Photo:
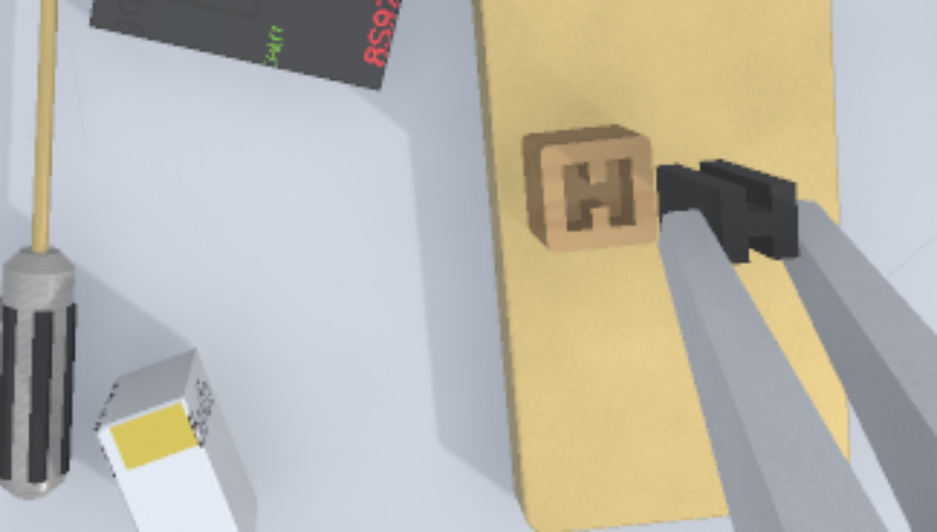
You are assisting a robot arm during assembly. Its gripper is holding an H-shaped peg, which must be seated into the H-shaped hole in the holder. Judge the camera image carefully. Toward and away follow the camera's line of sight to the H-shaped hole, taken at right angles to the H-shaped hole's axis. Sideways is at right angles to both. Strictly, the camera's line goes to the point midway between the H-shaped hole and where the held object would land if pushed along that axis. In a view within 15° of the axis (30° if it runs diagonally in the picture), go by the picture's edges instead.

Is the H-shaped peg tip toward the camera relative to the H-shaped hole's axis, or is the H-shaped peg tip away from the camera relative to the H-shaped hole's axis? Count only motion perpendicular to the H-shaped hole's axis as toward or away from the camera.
away
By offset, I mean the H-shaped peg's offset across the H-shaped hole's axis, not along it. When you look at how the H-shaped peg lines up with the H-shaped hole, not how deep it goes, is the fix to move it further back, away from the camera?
No
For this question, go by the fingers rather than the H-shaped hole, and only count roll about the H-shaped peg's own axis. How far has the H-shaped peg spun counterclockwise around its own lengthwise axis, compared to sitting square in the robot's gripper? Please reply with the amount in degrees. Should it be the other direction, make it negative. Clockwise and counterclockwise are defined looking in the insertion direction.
0
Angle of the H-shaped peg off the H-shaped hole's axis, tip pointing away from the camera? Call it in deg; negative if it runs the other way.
-1
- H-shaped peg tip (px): [690, 195]
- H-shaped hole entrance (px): [599, 195]
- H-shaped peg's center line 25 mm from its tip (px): [756, 222]
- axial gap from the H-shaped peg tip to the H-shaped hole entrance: 5 mm
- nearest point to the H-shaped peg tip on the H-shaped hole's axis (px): [606, 200]
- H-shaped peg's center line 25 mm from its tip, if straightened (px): [750, 226]
